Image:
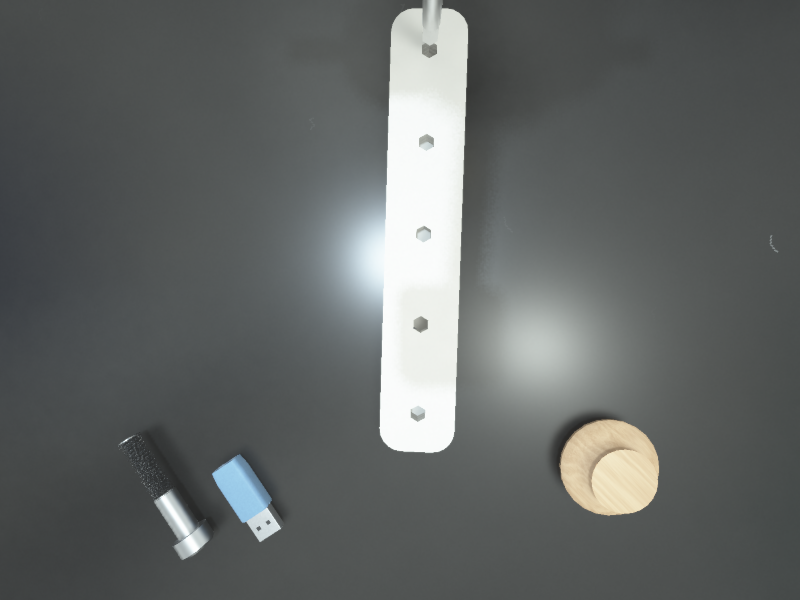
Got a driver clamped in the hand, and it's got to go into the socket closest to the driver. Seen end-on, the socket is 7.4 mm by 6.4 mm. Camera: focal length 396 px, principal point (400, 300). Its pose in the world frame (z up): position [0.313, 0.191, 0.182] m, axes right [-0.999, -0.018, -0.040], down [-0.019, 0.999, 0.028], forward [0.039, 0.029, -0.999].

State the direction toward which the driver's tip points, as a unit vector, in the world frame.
[0.01, -0.04, -1.00]

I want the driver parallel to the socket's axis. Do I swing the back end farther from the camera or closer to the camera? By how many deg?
2° farther
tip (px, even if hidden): (430, 37)

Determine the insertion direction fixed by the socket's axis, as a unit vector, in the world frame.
[0.00, 0.00, -1.00]
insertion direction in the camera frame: [0.04, -0.03, 1.00]
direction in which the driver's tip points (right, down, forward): [0.03, -0.07, 1.00]
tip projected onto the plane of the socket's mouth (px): (429, 46)
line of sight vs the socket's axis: 31°

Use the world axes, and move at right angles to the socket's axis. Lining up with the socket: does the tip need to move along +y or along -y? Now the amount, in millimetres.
1.1 mm +y

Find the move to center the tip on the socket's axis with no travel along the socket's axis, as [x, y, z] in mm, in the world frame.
[0.0, 1.1, 0.0]
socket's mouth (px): (429, 49)
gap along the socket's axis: 6.5 mm

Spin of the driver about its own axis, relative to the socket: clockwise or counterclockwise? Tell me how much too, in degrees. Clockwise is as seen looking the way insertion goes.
0°

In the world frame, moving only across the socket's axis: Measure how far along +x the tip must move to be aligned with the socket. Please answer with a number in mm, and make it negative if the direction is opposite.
0.0
